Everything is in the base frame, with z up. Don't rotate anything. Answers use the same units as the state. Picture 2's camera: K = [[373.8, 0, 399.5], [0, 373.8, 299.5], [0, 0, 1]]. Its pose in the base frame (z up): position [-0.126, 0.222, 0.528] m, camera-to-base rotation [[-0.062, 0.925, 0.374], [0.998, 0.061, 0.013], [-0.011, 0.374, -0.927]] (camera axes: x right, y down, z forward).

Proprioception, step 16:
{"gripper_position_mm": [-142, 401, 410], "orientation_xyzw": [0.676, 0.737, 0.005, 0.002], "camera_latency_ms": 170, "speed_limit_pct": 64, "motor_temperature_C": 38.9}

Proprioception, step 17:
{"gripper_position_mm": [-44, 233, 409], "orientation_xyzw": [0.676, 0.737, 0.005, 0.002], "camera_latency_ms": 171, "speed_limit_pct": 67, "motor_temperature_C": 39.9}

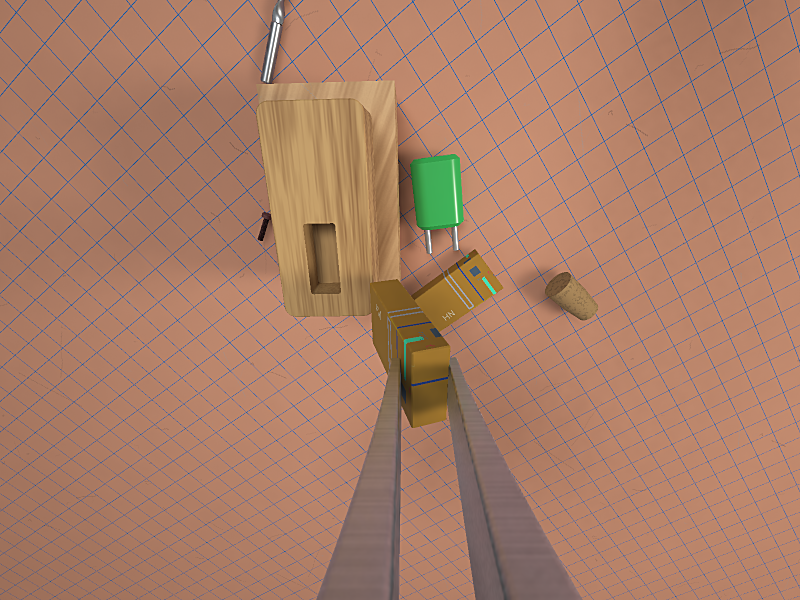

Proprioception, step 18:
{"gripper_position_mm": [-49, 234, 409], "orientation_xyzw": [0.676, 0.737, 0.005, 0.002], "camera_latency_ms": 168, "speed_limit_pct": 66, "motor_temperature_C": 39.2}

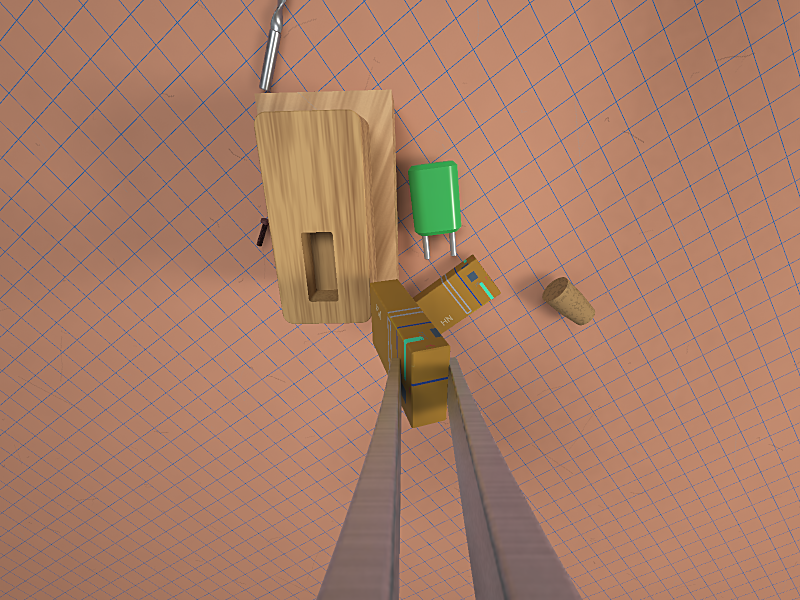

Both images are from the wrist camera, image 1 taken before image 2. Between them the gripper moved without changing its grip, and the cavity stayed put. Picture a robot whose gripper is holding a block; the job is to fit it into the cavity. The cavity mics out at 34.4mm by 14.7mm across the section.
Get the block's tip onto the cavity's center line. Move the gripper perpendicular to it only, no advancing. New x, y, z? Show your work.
Now at [-49, 234, 409]
Move by [-19, -32, 0]
x: -49 - 19 = -68
y: 234 - 32 = 202
z: 409 + 0 = 409
Answer: [-68, 202, 409]

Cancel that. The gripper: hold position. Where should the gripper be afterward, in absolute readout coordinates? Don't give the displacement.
[-49, 234, 409]
